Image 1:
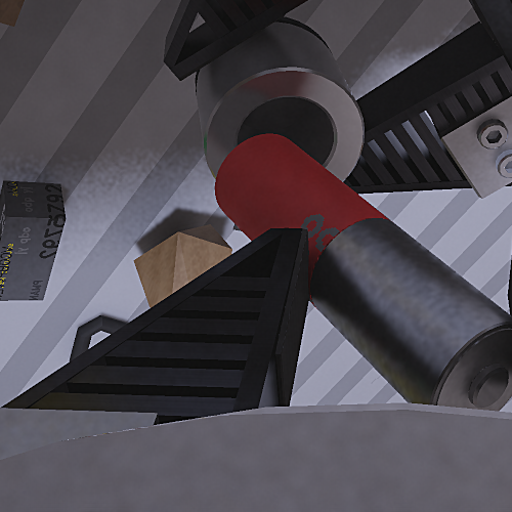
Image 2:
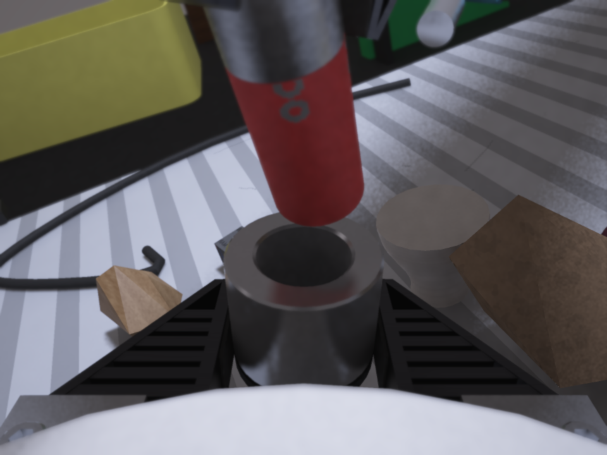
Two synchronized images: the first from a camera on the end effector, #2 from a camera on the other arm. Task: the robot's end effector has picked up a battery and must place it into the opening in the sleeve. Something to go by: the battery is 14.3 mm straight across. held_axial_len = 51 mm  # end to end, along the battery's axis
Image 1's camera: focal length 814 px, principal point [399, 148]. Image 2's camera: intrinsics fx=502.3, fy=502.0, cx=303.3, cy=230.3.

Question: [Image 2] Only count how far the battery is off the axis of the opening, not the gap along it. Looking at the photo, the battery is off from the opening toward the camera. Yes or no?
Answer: No
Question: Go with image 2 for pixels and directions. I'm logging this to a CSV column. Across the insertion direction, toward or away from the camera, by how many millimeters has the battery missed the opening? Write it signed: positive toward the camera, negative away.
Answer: -5
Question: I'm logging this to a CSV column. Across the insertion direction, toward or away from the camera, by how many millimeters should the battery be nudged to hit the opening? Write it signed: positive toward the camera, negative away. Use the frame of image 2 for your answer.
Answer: 5
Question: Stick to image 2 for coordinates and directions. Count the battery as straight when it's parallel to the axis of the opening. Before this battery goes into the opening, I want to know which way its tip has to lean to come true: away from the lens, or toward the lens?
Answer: Toward the lens
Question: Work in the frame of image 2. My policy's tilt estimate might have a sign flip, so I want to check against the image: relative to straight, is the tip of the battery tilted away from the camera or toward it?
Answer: The tip is tilted away from the camera.
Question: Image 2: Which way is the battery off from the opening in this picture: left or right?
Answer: right
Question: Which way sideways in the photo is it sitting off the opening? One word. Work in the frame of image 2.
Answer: right
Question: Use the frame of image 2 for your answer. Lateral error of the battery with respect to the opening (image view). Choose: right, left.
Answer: Right
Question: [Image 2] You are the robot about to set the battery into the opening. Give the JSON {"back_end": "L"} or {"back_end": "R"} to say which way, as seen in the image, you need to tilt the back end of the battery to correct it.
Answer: {"back_end": "R"}
